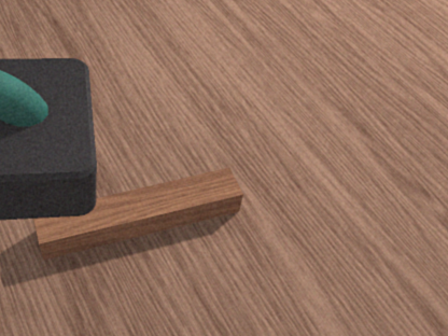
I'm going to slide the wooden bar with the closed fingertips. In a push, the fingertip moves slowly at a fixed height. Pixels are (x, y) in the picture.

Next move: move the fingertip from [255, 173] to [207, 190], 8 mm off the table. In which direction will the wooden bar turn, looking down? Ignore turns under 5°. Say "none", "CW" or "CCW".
none
